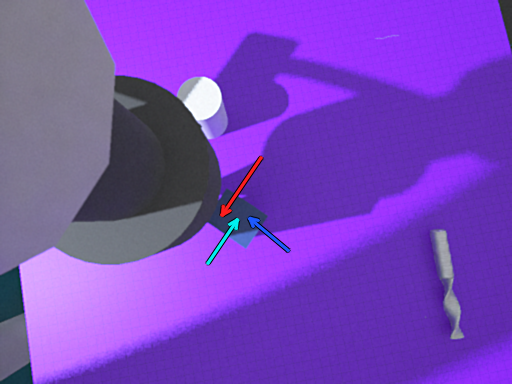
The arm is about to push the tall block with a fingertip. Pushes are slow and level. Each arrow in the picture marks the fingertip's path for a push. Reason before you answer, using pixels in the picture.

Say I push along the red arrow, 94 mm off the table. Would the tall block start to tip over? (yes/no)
Center of mass: (240, 218)
Path: (261, 157) to (222, 214)
The push is 94 mm up, and the edge of the base is 14 mm past the center of mass.
Tipping takes table friction over about 0.1, and most tables have more.
Answer: yes
